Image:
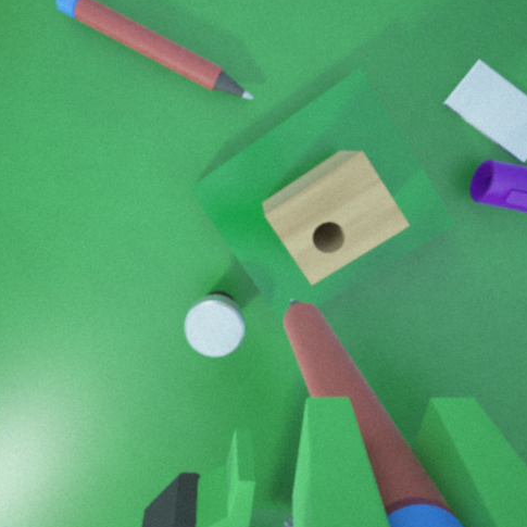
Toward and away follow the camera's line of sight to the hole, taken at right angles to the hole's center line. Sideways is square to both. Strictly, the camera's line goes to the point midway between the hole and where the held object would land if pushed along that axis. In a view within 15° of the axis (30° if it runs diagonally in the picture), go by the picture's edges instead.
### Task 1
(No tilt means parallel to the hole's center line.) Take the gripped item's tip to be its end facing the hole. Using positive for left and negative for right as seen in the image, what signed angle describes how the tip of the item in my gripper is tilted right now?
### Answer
4°
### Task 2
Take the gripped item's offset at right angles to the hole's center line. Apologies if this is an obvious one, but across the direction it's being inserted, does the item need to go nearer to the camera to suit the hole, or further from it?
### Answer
nearer
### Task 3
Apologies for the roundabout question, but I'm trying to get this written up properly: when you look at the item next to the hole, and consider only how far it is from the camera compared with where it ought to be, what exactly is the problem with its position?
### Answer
It's too far from the camera
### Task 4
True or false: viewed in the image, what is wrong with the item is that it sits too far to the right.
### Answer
False
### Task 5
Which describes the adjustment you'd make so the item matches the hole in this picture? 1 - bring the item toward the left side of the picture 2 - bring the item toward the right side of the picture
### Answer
2
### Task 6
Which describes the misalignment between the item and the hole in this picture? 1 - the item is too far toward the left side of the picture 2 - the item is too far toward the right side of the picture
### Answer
1
